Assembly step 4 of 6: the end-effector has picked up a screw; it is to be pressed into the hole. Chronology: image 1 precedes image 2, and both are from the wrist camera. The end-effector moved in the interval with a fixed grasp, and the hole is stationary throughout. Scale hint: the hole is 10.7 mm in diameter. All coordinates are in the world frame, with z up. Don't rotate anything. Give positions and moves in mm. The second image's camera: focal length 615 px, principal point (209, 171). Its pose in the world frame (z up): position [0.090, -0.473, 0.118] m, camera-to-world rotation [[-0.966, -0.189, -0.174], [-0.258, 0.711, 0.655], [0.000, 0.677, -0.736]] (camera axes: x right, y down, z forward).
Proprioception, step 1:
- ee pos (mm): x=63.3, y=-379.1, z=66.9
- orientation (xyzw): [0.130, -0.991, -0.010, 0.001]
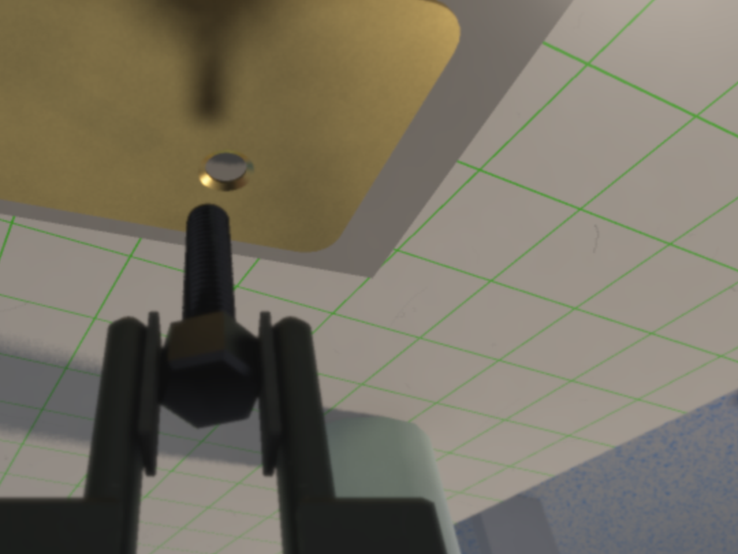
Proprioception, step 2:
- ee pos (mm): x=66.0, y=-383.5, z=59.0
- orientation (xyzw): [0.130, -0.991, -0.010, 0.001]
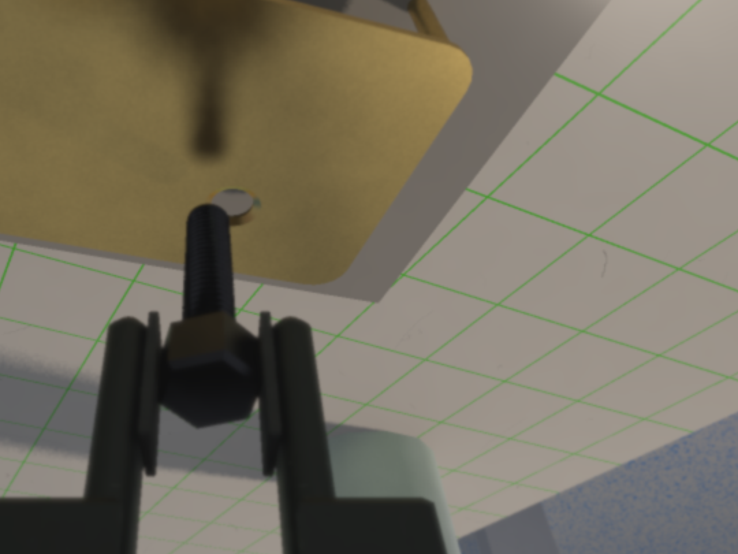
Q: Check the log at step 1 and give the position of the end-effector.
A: x=63.3, y=-379.1, z=66.9
